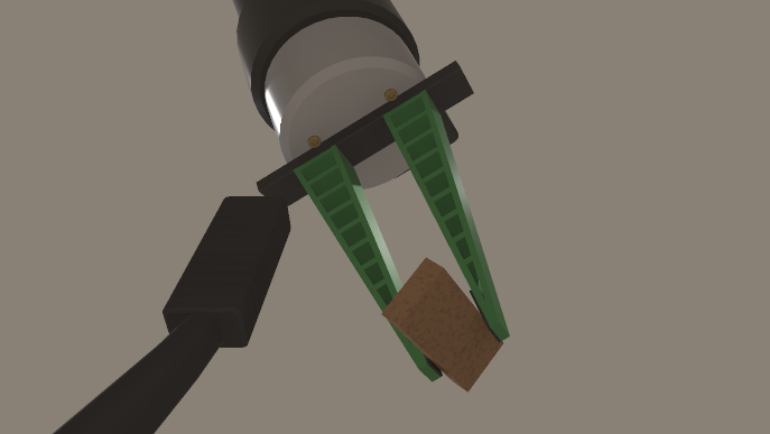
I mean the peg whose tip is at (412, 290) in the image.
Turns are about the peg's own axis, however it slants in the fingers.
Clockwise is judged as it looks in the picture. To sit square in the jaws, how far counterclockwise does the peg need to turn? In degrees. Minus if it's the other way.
-26.8
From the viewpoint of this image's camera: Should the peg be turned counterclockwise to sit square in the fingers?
No
